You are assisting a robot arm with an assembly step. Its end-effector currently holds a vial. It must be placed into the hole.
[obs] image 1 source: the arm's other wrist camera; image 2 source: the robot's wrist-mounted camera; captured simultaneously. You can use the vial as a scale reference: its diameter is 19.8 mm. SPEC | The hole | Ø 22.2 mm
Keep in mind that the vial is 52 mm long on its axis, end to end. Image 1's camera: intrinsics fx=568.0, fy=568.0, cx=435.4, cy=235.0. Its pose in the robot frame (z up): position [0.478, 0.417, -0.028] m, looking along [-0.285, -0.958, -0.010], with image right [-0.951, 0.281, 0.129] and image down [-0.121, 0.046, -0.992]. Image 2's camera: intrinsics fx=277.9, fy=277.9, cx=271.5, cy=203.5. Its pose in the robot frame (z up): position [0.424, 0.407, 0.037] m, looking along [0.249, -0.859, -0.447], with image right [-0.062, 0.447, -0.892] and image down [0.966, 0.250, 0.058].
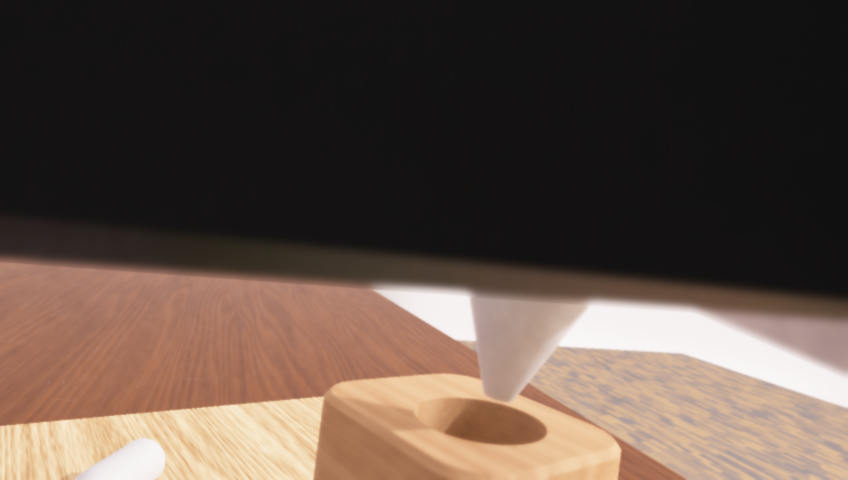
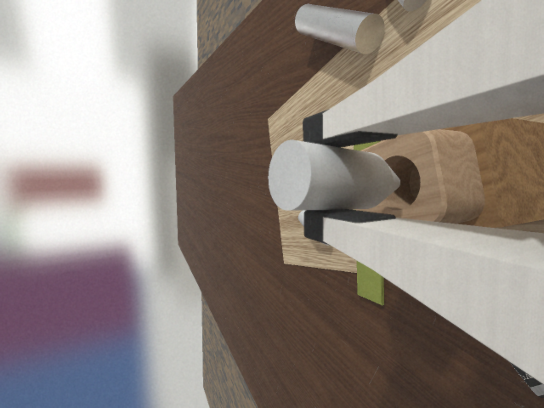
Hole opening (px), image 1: [480, 418]
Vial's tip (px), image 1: [498, 395]
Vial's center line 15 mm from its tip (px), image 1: [521, 305]
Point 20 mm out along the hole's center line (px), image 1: [495, 299]
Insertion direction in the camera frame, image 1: [-0.13, 0.99, 0.01]
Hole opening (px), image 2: [395, 183]
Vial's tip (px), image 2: [394, 183]
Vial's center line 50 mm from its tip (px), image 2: [292, 175]
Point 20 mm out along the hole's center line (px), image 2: [358, 184]
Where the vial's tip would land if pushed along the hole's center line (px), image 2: [403, 182]
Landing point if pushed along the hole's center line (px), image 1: [494, 427]
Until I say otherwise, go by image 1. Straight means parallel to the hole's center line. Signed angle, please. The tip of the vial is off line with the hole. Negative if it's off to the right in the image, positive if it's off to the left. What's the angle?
7°
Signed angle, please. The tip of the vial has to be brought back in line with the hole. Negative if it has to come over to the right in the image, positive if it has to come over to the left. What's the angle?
-7°
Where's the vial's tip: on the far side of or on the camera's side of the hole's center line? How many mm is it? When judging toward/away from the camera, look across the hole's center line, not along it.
Camera's side, 3.1 mm
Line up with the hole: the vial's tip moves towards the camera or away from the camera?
Away
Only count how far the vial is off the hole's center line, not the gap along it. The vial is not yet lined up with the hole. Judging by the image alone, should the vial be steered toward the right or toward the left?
Toward the left
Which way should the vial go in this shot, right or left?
It should go left.
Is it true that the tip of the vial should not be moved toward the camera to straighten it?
No
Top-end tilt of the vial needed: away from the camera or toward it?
The top end needs tilting 4° away from the camera.
